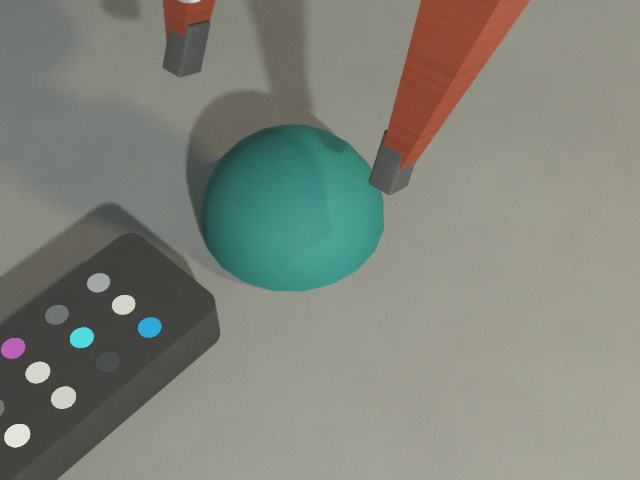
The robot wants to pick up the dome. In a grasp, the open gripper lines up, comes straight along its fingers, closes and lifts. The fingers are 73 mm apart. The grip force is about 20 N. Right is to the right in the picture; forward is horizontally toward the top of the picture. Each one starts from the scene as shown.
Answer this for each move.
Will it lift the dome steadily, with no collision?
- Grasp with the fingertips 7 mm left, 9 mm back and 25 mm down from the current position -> No
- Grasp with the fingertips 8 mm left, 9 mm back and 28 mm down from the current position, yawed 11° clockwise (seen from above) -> No
